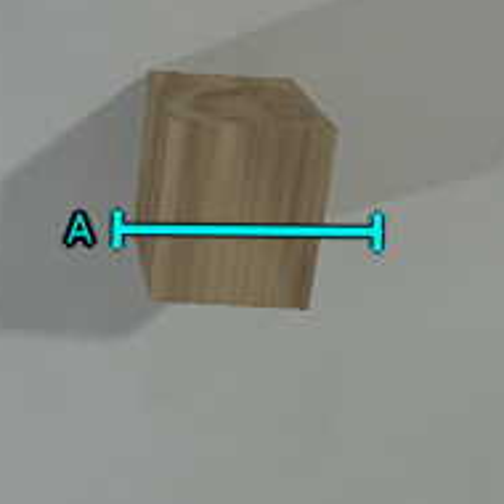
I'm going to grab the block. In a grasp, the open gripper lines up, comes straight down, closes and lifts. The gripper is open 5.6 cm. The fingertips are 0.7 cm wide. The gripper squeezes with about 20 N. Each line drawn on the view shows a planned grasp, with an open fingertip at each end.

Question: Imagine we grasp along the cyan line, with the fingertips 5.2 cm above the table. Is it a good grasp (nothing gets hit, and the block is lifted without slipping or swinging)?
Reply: No
